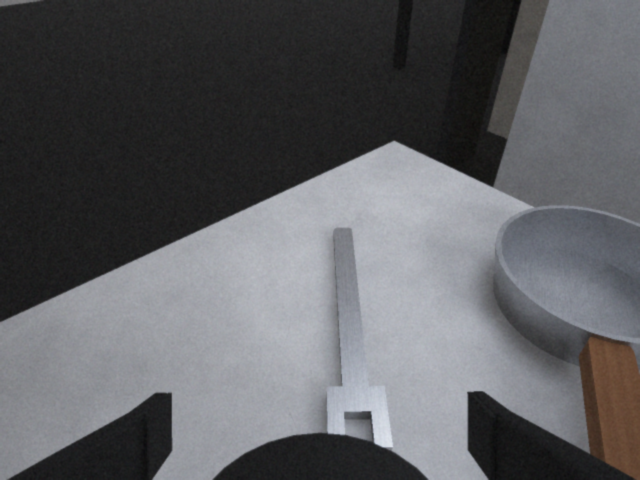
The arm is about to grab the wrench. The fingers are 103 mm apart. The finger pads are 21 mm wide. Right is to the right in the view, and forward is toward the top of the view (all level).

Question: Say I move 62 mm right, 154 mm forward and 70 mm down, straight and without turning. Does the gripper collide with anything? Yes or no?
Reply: Yes
